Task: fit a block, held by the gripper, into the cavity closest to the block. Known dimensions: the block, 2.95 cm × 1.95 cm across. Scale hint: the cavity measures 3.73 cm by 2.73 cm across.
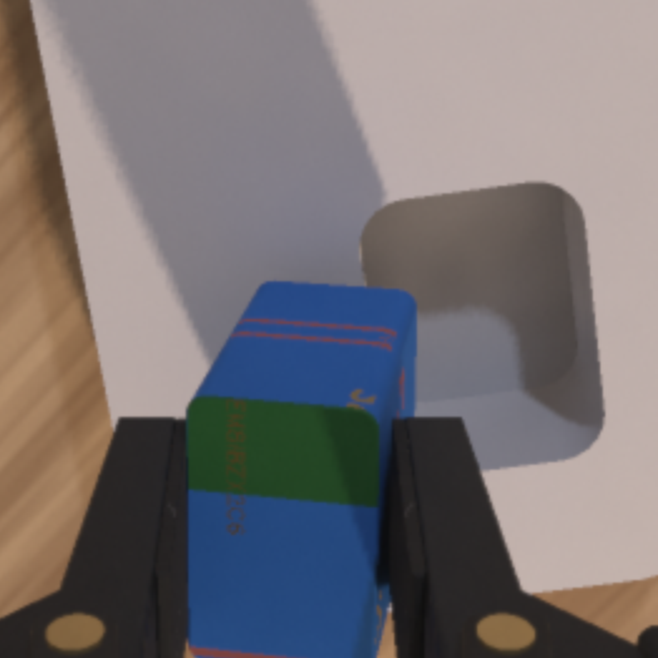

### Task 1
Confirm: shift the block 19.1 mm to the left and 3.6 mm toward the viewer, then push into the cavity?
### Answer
No. That move goes the wrong way. Tilt the block's back end 9.9 deg to the right and 5.1 deg away from the viewer, pivoting on its leading end. Roll it 8.3 deg anticlockwise, as seen from its back end. Shift the block 19.1 mm to the right and 3.6 mm toward the viewer. Then slide it straight in.
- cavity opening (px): (483, 333)
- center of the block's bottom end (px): (334, 400)
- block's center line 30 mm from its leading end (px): (288, 519)
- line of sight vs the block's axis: 25.4 deg
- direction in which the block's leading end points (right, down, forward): [0.18, -0.20, 0.96]
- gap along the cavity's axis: 4.7 mm
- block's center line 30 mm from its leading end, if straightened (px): (342, 537)
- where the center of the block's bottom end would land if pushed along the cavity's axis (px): (333, 382)
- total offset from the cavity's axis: 19.5 mm
